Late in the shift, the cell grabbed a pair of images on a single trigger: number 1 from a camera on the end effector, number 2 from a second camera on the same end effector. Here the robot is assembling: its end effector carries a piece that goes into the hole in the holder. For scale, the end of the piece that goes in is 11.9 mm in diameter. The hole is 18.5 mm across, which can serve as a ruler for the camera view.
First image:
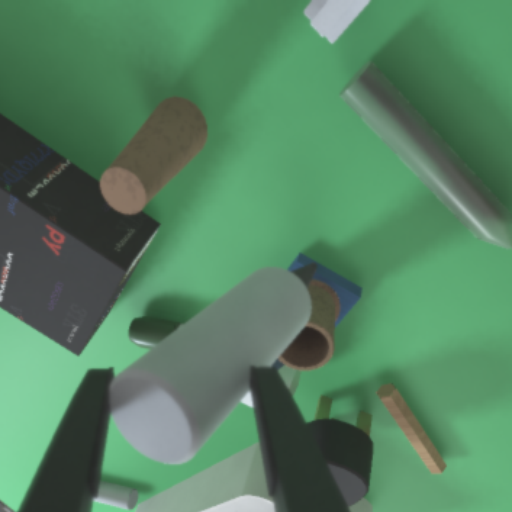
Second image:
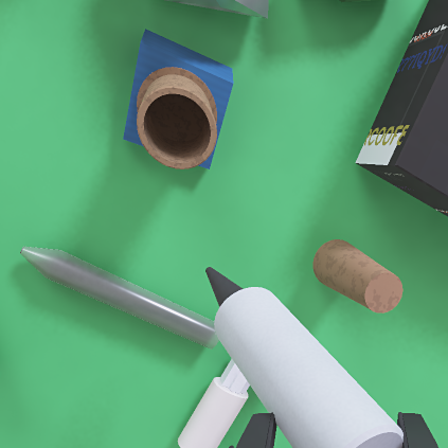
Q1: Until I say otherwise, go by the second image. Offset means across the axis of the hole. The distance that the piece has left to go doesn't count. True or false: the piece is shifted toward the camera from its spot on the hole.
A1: False

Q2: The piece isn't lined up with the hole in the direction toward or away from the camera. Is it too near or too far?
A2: Too far

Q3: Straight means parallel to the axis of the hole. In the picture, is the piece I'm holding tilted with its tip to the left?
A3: Yes

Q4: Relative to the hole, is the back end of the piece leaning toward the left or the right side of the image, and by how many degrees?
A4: Toward the right side, 17 degrees

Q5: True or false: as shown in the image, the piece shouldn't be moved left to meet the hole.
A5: False

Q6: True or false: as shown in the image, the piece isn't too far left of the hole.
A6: True

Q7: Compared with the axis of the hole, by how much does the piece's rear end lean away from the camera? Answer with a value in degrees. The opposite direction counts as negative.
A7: 1

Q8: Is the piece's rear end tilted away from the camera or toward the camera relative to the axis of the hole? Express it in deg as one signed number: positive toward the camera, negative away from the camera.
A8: -1
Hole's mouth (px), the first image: x=303, y=347
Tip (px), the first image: x=313, y=266
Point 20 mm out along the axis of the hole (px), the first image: x=299, y=379
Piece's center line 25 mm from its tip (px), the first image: x=282, y=295
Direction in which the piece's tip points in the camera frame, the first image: [0.53, -0.44, 0.73]
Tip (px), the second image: x=209, y=270
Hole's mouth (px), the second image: x=177, y=129
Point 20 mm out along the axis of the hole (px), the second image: x=177, y=145
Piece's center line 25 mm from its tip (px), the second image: x=240, y=309
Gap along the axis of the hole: 13.6 mm
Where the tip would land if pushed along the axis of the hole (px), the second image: x=206, y=252
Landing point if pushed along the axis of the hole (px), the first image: x=315, y=249

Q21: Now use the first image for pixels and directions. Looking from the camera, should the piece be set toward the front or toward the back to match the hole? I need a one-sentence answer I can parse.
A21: It should be set toward the back.

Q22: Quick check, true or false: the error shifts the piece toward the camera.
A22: True
